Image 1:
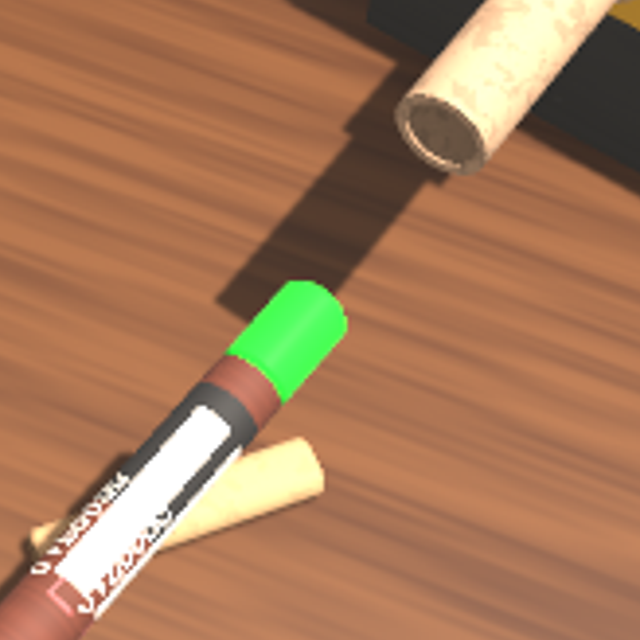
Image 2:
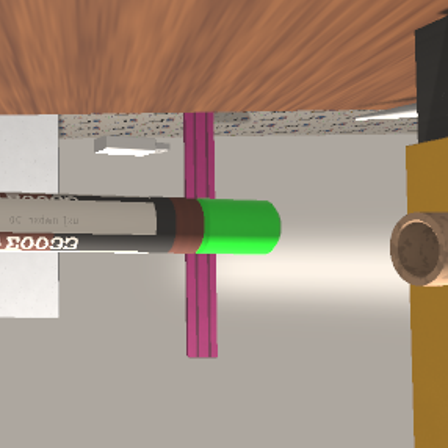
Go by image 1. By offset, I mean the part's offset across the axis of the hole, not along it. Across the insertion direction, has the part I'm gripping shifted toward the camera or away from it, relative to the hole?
It has shifted away from the camera.

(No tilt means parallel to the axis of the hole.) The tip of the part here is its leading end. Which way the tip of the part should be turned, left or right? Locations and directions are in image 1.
It should be turned to the left.

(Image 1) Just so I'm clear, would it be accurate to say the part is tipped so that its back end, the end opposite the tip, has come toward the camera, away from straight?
No

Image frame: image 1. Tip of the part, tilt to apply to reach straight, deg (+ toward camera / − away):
-2°

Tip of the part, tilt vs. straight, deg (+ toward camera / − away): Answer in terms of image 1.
2°
